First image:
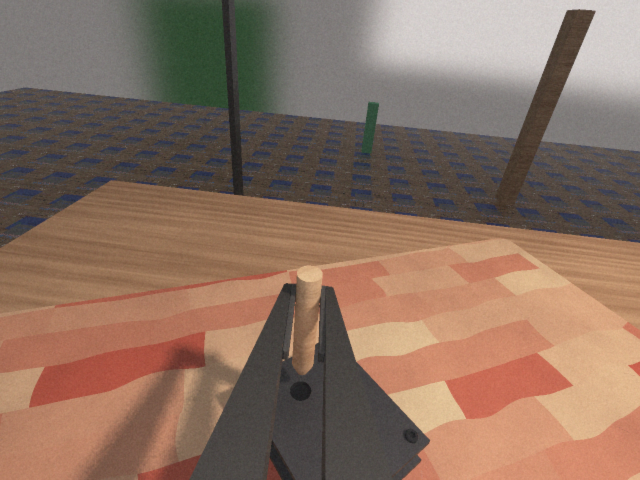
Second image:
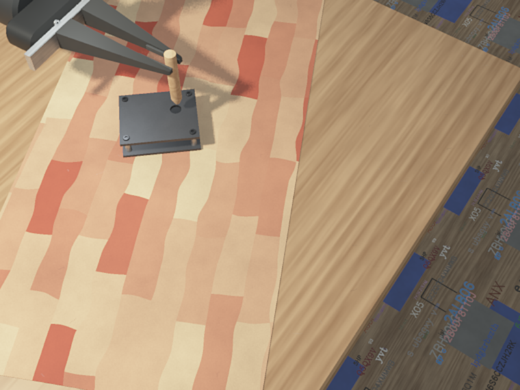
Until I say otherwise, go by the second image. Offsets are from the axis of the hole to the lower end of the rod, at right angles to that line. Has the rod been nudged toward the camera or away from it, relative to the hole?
Toward it

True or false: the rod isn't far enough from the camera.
True

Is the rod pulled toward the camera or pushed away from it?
pulled

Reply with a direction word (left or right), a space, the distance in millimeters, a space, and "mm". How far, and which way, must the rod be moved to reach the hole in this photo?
left 2 mm
